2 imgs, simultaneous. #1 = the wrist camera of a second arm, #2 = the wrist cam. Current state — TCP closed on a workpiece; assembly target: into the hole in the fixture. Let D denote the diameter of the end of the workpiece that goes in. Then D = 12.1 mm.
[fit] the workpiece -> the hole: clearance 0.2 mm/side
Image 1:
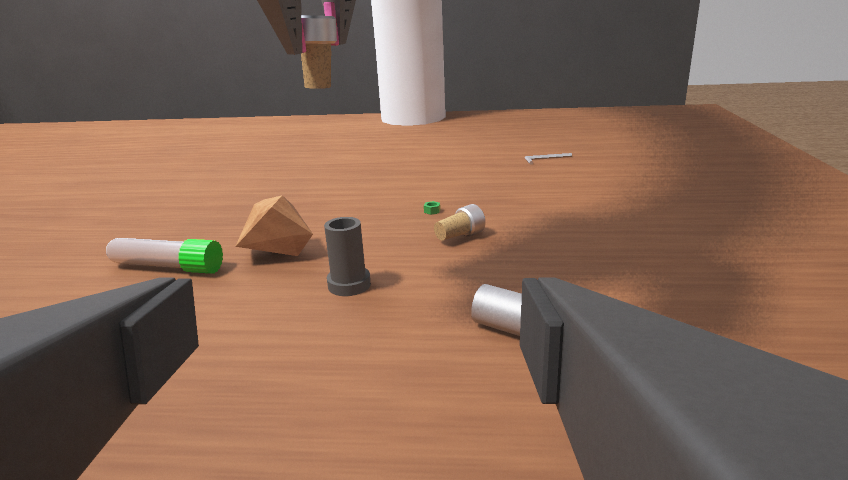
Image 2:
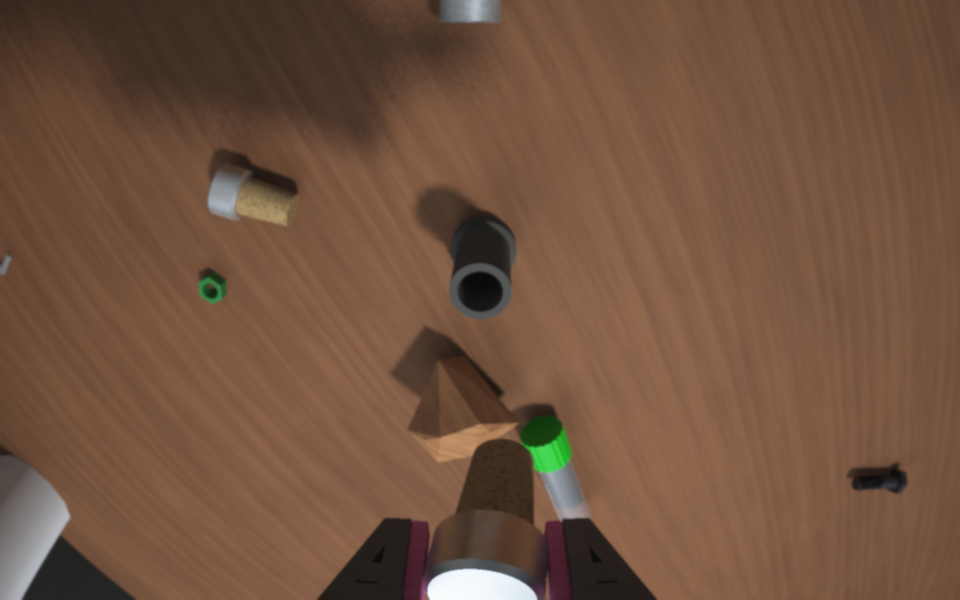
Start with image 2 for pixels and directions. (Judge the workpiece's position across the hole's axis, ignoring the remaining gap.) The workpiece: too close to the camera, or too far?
Too close
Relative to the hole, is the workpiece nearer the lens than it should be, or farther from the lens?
Nearer
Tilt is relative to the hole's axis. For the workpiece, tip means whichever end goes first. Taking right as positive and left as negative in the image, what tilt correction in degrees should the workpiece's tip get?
-6°
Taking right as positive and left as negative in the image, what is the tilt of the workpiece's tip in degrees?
6°
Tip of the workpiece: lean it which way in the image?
Left
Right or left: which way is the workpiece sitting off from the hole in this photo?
right
